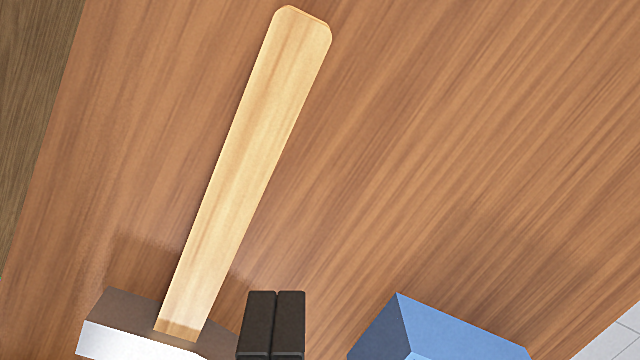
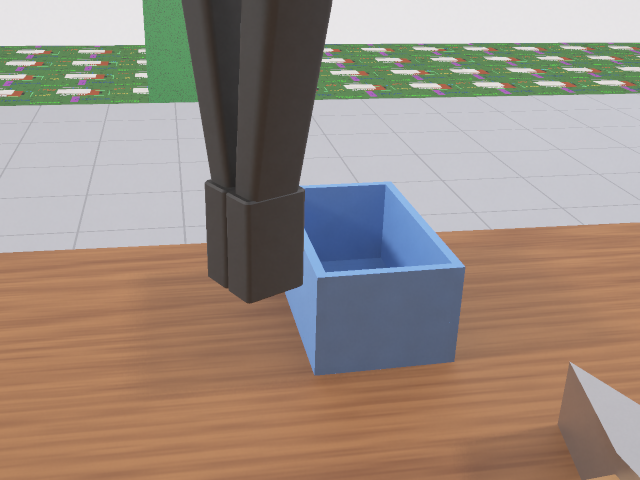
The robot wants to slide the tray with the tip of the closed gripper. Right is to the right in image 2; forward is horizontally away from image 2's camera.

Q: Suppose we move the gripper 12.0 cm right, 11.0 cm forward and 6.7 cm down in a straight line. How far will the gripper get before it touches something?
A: All the way
